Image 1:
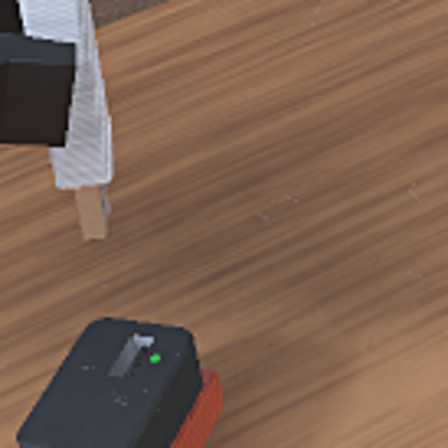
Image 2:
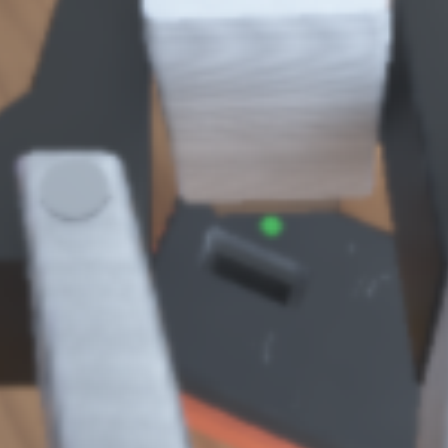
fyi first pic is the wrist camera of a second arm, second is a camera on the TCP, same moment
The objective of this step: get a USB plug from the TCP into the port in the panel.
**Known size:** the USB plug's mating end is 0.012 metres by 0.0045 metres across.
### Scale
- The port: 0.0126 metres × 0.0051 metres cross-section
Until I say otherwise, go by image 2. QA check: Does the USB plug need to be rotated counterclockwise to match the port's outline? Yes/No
No
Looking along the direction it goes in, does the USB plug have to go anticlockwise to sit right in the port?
No
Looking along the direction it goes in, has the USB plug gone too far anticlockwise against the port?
Yes
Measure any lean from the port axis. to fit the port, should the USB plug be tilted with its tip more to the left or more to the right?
left
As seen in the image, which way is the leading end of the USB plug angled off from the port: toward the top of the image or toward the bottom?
bottom
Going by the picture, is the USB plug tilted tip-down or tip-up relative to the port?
tip-down
